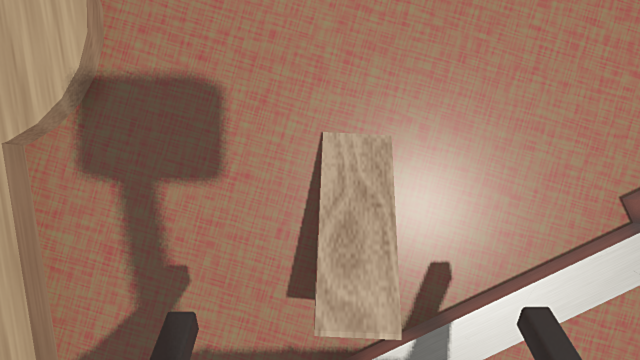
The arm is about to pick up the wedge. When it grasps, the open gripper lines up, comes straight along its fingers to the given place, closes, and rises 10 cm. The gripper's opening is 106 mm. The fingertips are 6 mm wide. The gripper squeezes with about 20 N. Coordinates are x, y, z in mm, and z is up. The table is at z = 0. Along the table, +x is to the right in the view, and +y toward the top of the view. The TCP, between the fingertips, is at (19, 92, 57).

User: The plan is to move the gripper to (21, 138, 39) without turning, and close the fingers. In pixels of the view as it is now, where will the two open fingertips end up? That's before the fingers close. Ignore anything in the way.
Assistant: (216, 180) and (500, 177)

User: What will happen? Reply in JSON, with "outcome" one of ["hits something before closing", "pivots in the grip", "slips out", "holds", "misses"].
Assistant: {"outcome": "misses"}

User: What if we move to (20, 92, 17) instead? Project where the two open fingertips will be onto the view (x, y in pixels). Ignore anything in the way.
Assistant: (227, 287) and (475, 284)

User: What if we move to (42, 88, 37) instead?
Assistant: (275, 312) and (553, 308)
